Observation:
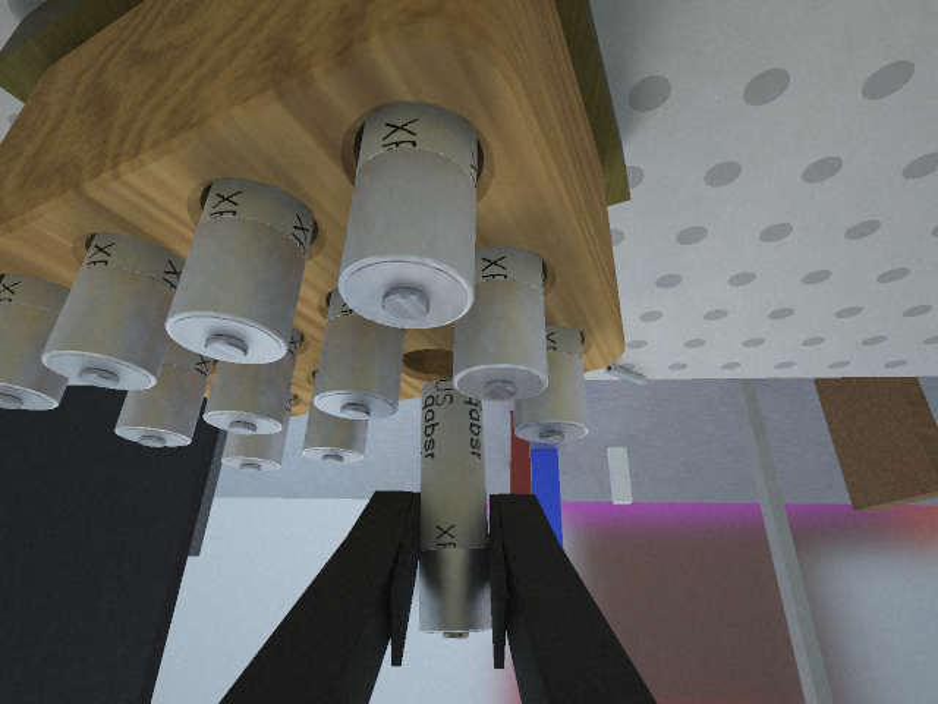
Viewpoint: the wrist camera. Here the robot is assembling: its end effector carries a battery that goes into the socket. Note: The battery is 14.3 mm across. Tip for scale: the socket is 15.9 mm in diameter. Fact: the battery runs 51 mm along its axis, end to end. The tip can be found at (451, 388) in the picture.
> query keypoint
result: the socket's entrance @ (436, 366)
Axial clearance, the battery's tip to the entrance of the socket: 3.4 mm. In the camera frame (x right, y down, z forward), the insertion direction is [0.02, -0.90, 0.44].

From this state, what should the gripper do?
Swing the battery's rear end 3° left, pivoting on its tip. Move the battery 3.9 mm left and 4.6 mm to the near side. Then push it straight in.
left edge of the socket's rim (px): (401, 365)
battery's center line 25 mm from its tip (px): (453, 497)
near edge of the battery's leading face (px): (452, 376)
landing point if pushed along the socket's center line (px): (452, 375)
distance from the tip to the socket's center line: 6.1 mm
